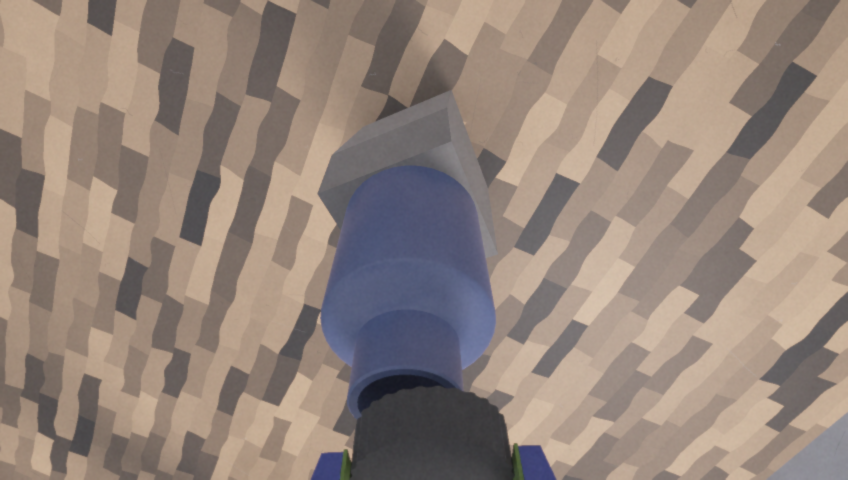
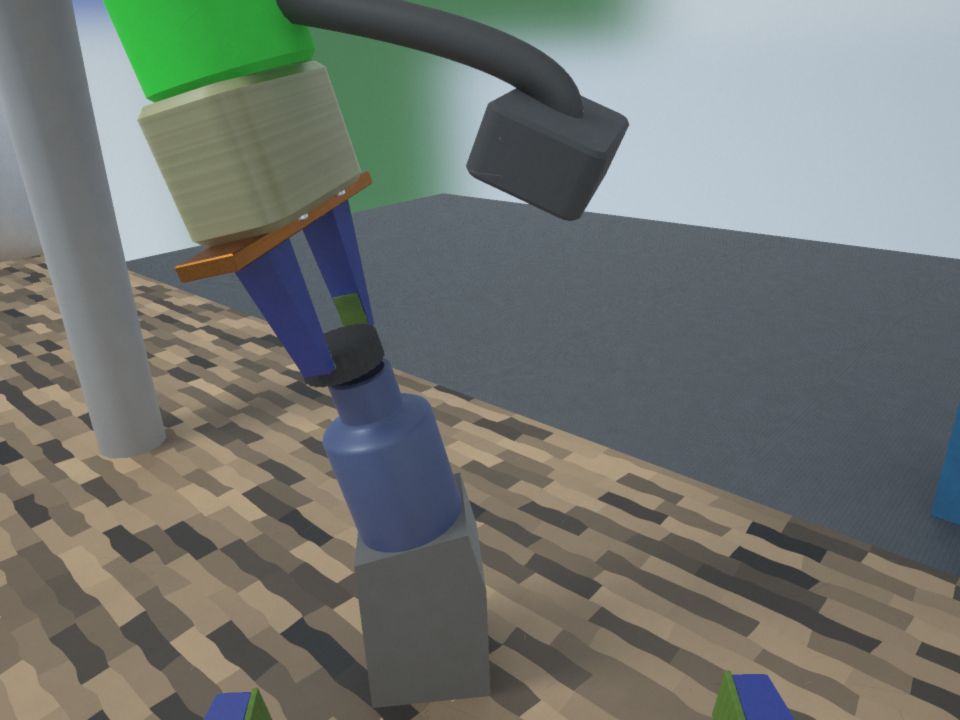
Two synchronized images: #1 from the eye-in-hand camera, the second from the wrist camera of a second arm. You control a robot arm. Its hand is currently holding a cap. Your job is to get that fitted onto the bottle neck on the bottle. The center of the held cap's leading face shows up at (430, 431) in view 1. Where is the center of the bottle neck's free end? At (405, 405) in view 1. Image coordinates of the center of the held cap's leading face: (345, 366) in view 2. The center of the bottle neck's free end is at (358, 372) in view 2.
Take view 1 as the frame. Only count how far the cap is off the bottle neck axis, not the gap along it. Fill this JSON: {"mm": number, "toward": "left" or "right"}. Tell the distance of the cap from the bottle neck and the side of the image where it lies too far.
{"mm": 6.3, "toward": "right"}

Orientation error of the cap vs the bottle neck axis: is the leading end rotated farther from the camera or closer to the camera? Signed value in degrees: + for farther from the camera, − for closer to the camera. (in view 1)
-1

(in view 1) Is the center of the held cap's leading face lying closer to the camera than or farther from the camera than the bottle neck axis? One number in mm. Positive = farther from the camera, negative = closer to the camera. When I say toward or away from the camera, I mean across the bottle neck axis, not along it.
1.3

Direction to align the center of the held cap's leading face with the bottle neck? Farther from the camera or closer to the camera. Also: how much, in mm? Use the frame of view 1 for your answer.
1.3 mm closer
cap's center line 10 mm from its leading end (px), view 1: (431, 473)
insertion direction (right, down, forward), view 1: [0.00, -0.58, 0.81]
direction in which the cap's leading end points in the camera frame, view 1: [-0.01, -0.60, 0.80]
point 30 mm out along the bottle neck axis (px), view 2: (336, 311)
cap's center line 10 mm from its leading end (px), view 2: (337, 346)
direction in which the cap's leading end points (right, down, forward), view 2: [0.27, 0.88, 0.40]
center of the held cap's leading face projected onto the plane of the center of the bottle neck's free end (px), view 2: (349, 379)
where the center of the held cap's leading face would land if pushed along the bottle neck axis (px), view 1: (430, 408)

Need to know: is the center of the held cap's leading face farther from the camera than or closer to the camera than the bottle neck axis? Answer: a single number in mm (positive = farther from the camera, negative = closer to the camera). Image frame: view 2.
-4.4
